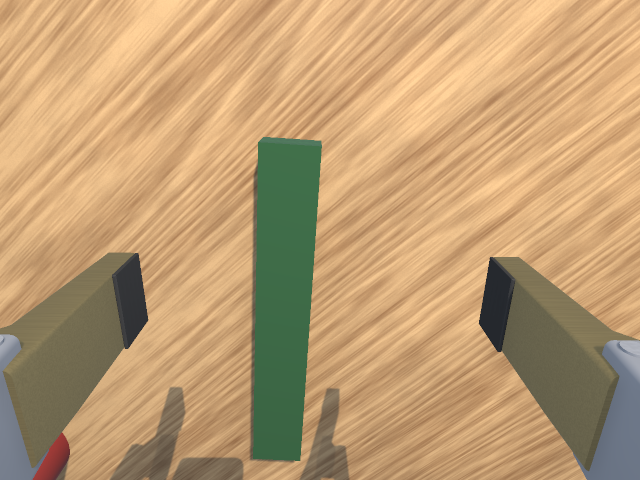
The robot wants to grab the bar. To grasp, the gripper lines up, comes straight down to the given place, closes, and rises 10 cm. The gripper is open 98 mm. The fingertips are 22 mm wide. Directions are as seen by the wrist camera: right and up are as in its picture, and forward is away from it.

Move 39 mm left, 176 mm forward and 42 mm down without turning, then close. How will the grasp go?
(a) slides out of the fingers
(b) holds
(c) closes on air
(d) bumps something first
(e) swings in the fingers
b
